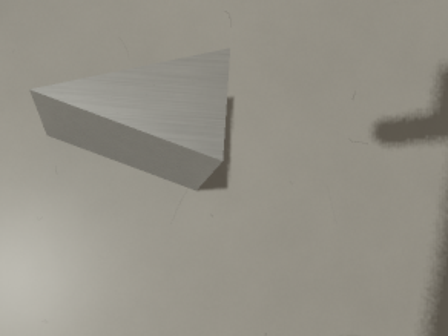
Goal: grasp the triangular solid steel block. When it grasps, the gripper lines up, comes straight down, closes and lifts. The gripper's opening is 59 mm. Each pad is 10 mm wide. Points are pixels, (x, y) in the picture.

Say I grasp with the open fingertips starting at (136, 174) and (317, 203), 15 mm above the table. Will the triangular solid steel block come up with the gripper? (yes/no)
no
